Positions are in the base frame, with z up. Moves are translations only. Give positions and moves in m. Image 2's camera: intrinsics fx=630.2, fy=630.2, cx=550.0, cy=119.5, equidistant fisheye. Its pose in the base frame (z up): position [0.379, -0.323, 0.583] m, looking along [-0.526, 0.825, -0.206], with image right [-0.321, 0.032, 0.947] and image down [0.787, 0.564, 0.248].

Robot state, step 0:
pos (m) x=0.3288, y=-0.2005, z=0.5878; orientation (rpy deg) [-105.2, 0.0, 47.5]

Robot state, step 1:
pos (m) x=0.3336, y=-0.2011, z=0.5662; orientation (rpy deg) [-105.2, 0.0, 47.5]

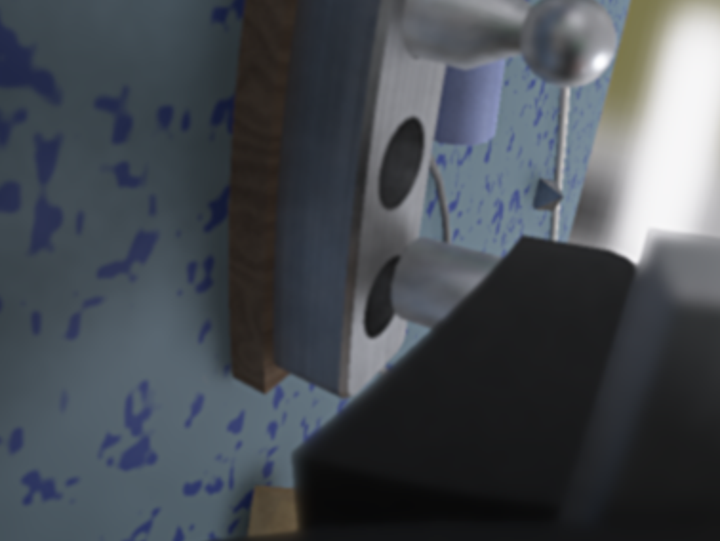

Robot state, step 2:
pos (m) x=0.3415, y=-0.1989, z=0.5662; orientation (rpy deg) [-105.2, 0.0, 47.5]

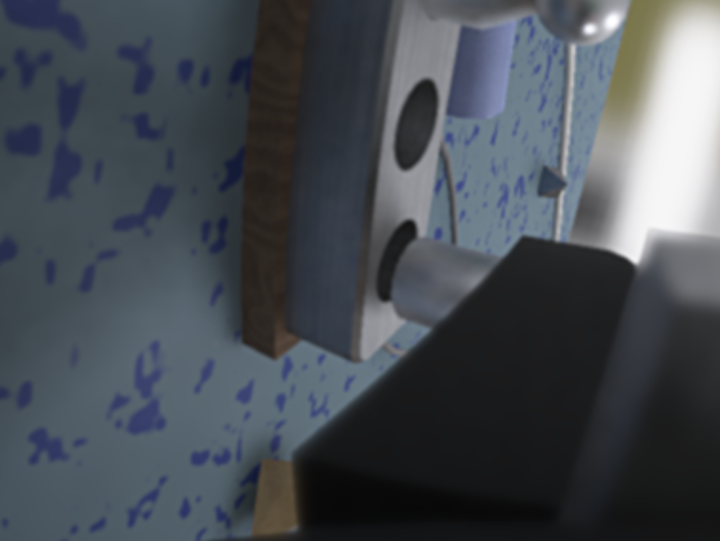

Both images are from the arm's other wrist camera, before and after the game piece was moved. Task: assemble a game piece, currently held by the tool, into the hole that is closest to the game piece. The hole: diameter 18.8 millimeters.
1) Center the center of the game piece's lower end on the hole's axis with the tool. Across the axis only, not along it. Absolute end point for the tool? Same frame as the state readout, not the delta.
x=0.3398, y=-0.2015, z=0.5662

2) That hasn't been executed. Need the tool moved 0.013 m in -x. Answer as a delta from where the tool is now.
x=-0.0130, y=0.0000, z=0.0000

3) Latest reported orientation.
[-105.2, 0.0, 47.5]

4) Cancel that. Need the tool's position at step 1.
x=0.3336, y=-0.2011, z=0.5662
